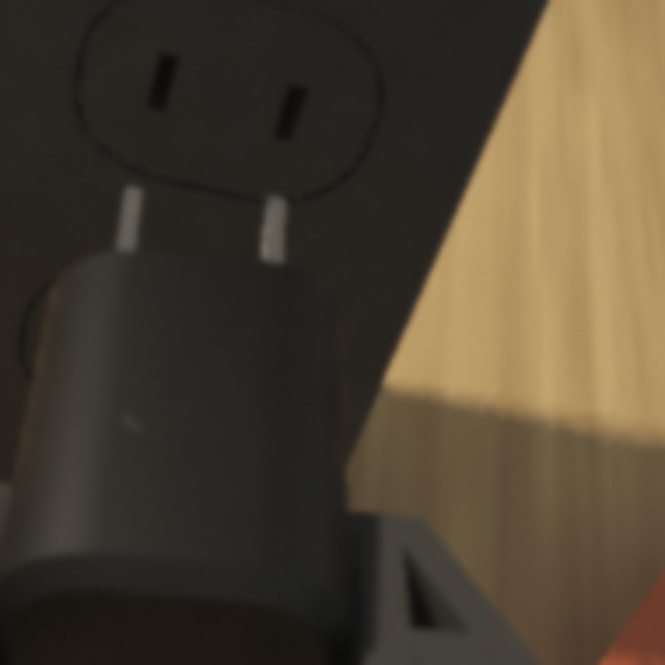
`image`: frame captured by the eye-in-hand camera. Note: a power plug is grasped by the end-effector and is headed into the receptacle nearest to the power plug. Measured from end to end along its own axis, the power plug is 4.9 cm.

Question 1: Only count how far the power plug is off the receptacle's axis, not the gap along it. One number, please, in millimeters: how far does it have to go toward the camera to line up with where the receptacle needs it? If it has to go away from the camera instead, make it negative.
+4 mm
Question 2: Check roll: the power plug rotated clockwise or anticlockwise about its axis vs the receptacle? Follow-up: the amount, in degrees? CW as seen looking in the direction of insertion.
anticlockwise, 10°
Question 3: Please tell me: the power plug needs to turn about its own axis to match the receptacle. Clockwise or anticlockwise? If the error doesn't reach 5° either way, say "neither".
clockwise
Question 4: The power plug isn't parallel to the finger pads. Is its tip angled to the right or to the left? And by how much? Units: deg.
0°
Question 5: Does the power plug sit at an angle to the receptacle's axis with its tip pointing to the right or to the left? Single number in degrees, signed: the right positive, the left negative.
-3
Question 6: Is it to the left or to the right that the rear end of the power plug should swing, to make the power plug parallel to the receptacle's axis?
left
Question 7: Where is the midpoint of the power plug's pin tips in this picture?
(203, 217)
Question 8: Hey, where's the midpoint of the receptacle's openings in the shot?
(226, 98)
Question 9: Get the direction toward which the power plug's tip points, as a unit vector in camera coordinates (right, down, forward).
[0.07, -0.60, 0.80]
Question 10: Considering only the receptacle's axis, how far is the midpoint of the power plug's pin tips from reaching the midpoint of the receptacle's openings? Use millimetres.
14 mm
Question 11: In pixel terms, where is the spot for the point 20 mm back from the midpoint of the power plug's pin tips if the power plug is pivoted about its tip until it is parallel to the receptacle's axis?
(179, 376)
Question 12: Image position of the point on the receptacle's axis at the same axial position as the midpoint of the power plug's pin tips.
(213, 186)
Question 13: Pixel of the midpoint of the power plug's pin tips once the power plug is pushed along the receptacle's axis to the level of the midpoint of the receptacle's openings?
(217, 127)
